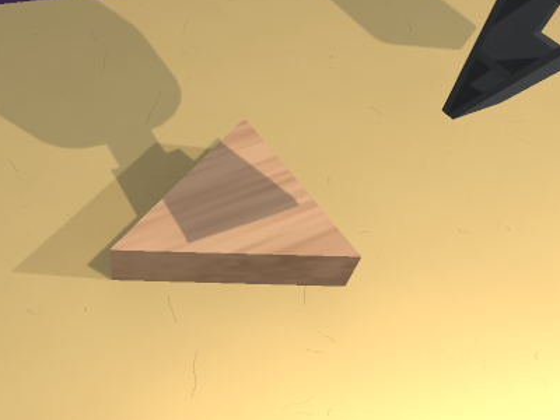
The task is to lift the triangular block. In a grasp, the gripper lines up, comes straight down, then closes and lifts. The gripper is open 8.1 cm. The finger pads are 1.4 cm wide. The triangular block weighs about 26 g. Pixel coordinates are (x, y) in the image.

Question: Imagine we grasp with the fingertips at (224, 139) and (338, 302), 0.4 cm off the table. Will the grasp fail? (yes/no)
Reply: no
